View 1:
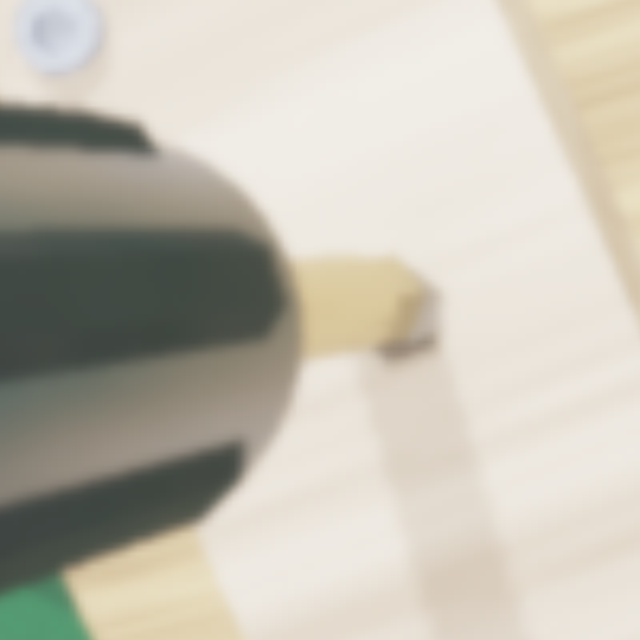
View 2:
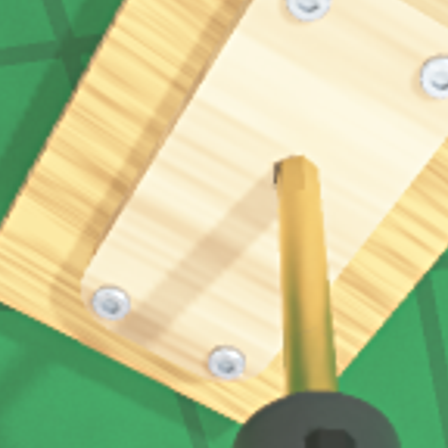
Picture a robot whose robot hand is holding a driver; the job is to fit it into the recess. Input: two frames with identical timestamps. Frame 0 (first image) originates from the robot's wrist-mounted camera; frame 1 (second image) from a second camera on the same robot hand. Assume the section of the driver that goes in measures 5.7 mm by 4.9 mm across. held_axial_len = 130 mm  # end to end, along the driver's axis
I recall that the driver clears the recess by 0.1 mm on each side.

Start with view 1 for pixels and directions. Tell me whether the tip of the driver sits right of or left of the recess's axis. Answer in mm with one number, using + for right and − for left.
-0.6

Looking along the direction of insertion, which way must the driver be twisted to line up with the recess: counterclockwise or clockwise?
counterclockwise

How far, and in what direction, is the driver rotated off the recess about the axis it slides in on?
14 degrees clockwise

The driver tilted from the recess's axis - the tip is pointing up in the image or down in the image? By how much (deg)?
10° down

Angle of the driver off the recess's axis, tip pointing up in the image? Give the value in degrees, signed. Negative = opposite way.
-10

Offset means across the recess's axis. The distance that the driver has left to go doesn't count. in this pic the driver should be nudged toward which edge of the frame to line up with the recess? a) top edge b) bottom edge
b

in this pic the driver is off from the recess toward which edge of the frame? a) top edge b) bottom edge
a

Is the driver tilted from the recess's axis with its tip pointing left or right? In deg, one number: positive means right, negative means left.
-1
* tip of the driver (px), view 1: [381, 298]
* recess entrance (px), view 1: [393, 317]
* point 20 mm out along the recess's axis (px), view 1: [315, 392]
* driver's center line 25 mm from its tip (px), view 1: [289, 310]
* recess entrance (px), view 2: [293, 177]
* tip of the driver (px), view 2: [297, 172]
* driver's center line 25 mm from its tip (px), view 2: [304, 272]
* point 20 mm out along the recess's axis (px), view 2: [272, 266]
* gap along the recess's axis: 0.6 mm
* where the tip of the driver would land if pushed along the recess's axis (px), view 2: [298, 169]
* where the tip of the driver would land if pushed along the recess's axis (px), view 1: [383, 296]

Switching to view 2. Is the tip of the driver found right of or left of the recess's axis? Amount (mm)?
0.4 mm right

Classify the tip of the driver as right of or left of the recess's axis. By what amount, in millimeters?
0.4 mm right
